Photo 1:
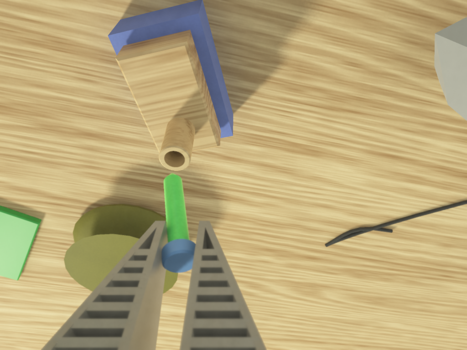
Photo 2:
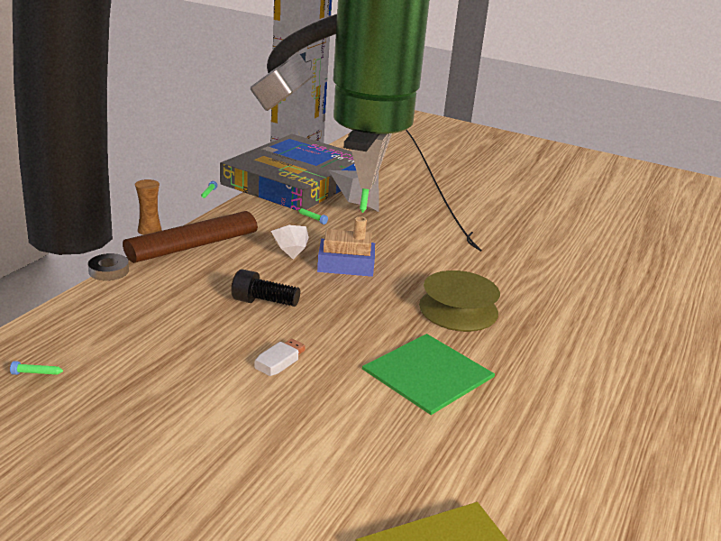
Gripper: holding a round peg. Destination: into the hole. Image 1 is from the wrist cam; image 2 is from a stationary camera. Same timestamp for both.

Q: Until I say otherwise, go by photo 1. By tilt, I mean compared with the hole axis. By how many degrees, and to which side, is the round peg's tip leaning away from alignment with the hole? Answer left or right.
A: 11 degrees, left
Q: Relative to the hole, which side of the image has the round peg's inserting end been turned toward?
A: Left
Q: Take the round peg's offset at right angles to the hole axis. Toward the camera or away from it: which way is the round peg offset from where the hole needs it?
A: Away
